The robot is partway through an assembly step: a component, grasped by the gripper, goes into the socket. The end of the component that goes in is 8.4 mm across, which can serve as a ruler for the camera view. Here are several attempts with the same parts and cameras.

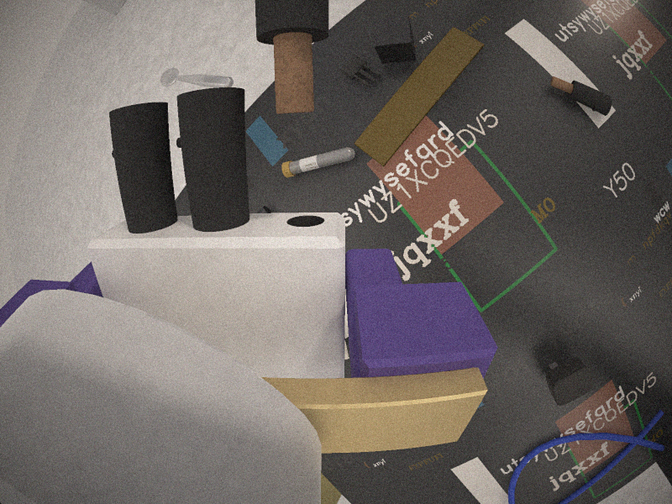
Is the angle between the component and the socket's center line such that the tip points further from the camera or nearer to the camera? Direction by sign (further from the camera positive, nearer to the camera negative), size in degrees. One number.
2
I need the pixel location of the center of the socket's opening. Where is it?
[305, 220]
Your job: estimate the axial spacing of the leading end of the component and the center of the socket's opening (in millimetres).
27.2 mm

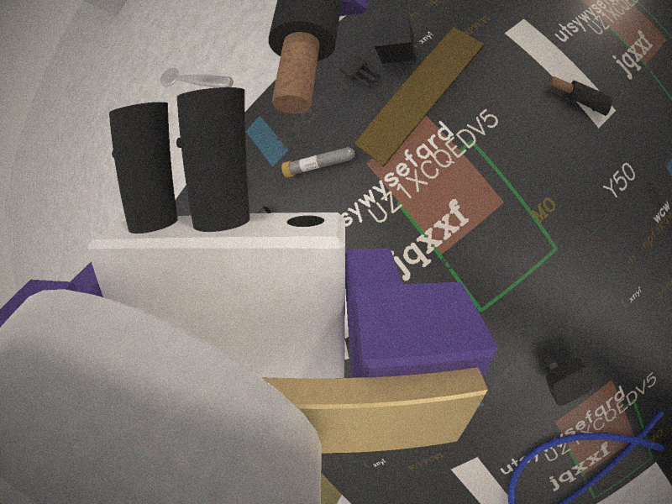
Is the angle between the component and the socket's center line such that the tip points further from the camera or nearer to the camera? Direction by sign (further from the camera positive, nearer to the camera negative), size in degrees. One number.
-26
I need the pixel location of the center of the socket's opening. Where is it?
[305, 220]
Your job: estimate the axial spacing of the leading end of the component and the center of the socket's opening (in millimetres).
28.8 mm

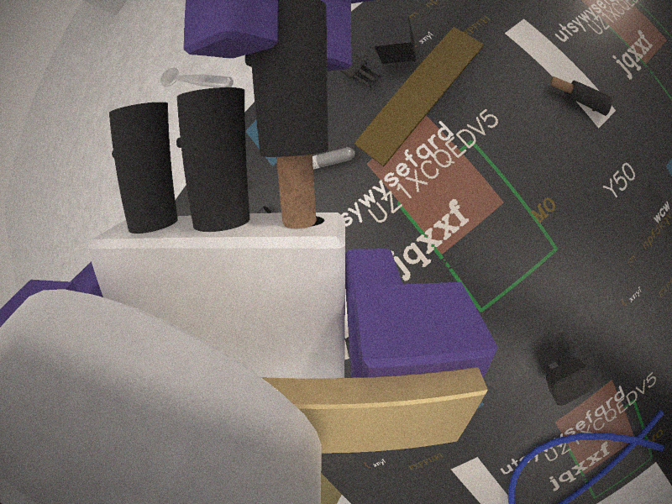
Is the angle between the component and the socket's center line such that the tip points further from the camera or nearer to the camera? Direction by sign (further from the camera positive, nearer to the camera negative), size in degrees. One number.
2
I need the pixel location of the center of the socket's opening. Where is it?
[305, 220]
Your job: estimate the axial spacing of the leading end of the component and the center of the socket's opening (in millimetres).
0.4 mm

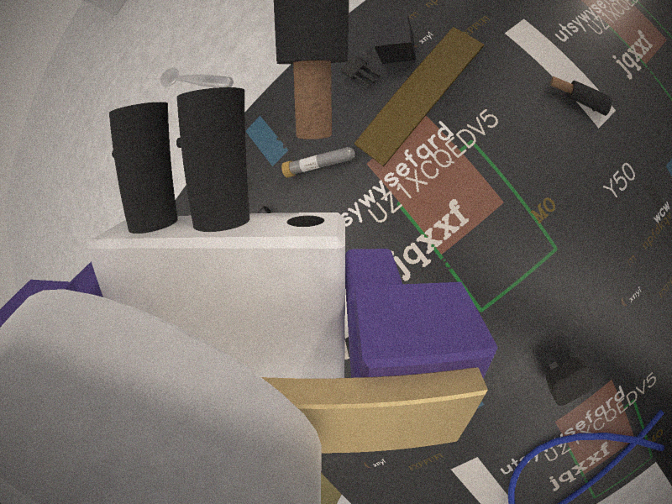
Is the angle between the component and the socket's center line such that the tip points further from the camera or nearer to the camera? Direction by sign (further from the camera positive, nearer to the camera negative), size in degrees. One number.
8
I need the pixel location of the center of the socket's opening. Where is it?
[305, 220]
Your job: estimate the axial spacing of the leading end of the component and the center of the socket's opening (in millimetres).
21.6 mm

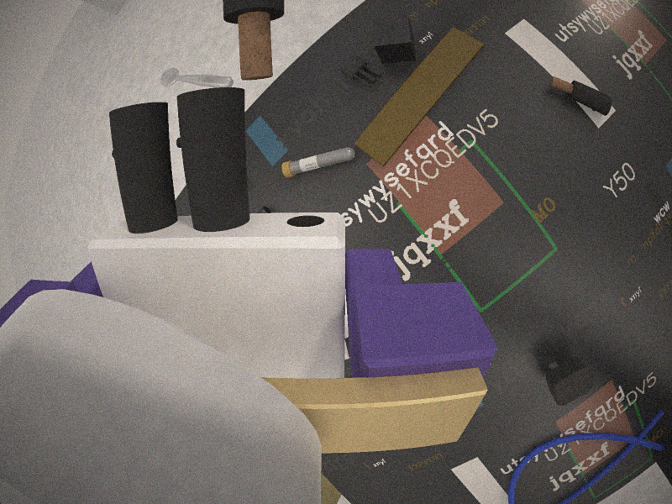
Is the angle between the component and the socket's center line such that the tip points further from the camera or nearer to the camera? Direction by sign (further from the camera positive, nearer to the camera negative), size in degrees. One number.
4
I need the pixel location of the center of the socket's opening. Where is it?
[305, 220]
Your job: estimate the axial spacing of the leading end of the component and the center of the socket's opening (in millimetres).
37.9 mm

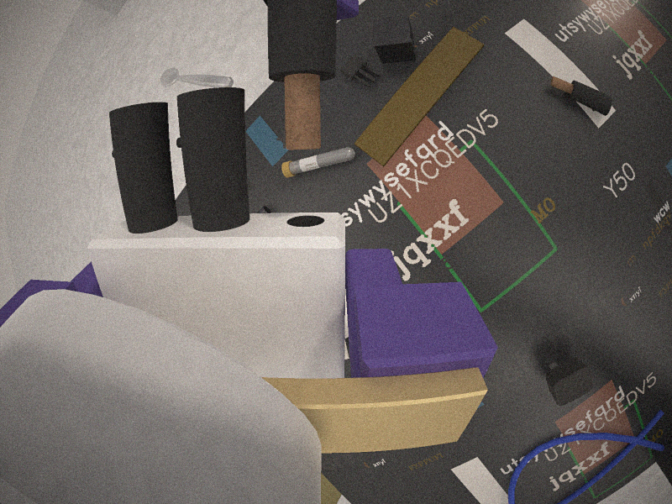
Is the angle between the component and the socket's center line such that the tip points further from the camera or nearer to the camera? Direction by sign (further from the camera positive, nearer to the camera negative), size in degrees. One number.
-2
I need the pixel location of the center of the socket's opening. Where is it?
[305, 220]
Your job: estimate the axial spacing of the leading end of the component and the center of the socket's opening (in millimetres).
18.5 mm

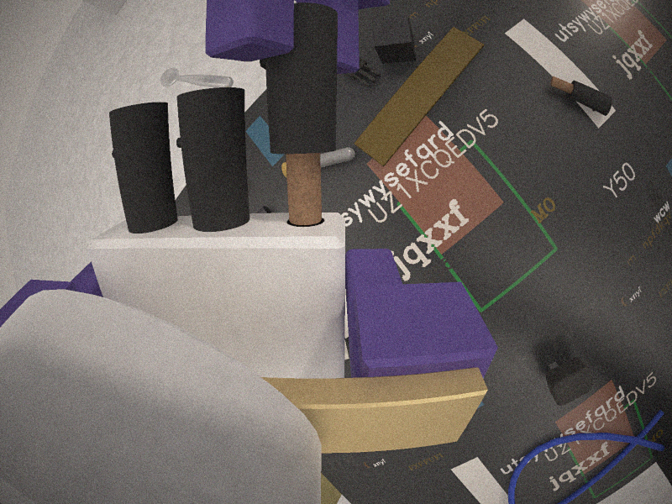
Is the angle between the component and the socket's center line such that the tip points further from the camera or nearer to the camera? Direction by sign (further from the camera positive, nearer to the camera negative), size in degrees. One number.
0
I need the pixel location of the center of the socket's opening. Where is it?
[305, 220]
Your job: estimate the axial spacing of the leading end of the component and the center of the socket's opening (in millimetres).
0.1 mm

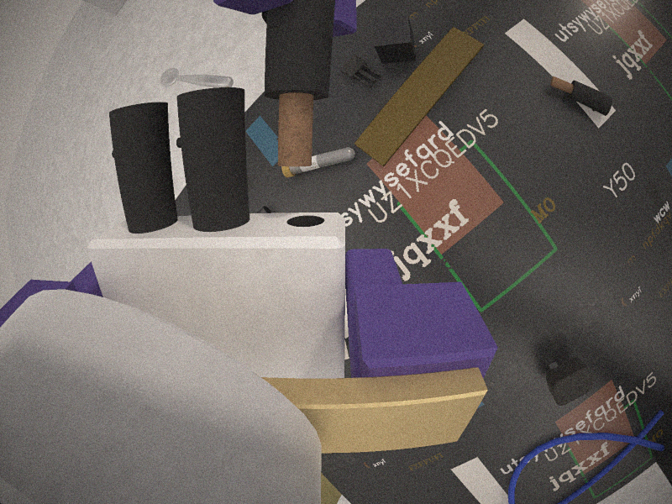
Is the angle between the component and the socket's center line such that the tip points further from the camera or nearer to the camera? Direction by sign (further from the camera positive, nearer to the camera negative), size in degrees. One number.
-4
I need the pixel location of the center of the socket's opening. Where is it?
[305, 220]
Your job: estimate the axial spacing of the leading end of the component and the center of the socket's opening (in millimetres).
14.2 mm
